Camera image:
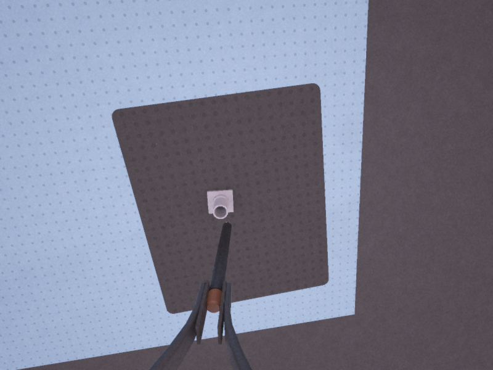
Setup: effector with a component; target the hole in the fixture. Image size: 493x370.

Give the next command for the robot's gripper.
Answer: Tilt the component's back end 6° to the right and 4° nearer to the camera, pivoting on its leading end. Move the component 8.1 mm to the left and 1.8 mm nearer to the camera. Then push it straight in.
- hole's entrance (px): (220, 212)
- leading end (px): (228, 219)
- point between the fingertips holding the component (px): (216, 287)
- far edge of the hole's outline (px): (220, 217)
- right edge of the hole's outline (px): (226, 211)
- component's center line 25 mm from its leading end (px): (226, 232)
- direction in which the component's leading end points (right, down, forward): [0.00, -0.31, 0.95]

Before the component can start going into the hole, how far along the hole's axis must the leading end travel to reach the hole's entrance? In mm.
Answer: Hard to tell at this size: about 0 to 22 mm. A closer look would help.
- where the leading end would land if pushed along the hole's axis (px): (227, 213)
